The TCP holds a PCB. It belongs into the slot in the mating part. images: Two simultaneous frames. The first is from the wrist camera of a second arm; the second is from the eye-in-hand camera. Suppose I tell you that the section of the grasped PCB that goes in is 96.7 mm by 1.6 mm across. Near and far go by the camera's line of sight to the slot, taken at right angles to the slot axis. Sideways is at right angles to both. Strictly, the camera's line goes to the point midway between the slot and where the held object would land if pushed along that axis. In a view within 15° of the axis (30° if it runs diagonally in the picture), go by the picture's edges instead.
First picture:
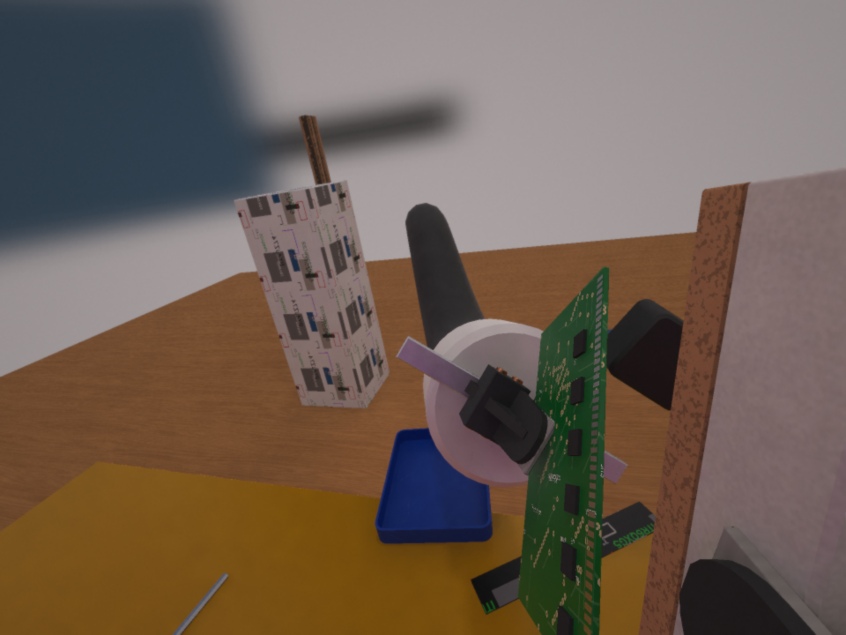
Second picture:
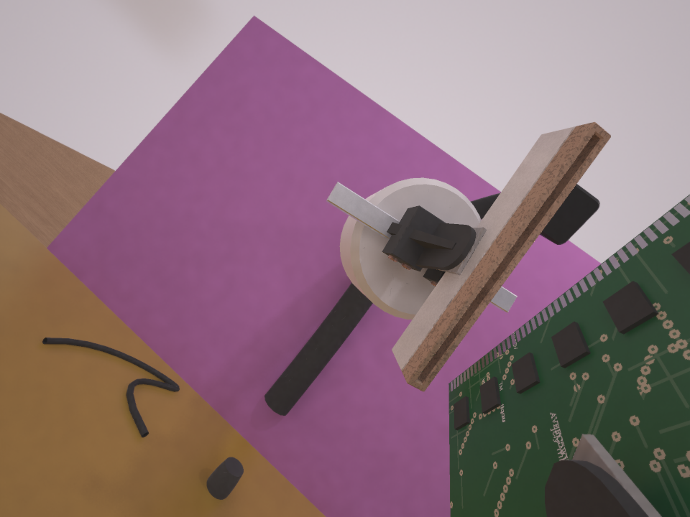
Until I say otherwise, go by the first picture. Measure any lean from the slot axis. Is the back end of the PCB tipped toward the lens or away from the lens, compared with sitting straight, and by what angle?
Away from the lens, 26°

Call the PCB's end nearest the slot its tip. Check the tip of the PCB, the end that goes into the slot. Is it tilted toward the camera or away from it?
Toward the camera

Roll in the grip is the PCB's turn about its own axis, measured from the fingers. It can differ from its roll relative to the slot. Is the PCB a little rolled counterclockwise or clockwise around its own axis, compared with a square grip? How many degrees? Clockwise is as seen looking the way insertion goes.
clockwise, 17°

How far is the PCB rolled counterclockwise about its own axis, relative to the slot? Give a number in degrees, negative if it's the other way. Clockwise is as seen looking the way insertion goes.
11

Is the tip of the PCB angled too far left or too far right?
Too far right

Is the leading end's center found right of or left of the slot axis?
left

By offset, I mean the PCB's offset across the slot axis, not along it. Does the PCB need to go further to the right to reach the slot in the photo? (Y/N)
Y

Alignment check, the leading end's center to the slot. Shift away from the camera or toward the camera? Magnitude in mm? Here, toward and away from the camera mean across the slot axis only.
toward, 2 mm

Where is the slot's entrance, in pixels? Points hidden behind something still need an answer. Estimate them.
(677, 511)

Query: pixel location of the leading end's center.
(601, 448)

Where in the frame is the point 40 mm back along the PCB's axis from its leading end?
(550, 450)

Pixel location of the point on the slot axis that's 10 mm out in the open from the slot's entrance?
(642, 474)

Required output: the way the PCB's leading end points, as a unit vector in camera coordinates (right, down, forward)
[-0.01, -0.34, -0.94]

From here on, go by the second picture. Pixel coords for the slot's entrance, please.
(503, 267)

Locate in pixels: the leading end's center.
(552, 304)

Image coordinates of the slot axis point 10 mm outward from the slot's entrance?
(522, 276)

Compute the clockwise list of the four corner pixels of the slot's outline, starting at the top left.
(592, 137), (598, 142), (425, 380), (418, 377)

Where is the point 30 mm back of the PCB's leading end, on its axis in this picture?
(595, 424)

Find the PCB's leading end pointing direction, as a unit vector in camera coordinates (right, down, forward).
[0.24, -0.62, 0.75]

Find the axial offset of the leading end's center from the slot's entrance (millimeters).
25 mm

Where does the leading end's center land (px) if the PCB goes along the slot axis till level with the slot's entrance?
(497, 277)

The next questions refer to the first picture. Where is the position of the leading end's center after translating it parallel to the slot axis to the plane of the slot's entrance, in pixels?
(673, 529)
